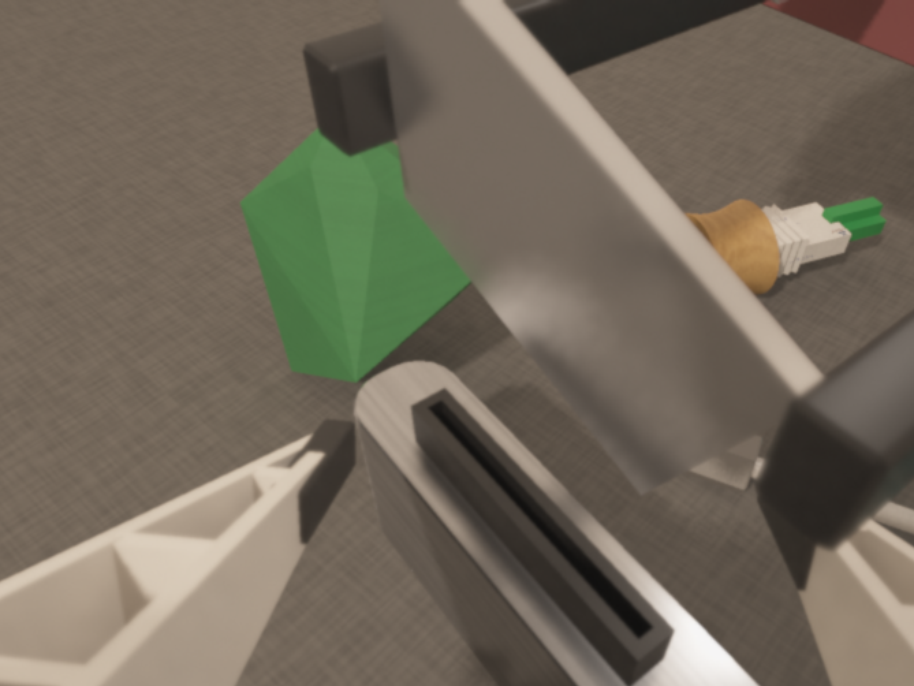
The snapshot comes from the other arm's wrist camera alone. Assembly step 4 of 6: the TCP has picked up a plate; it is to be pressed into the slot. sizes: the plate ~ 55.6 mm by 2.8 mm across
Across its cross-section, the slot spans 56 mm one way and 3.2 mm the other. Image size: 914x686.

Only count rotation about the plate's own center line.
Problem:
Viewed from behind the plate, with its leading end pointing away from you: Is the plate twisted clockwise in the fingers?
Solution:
Yes
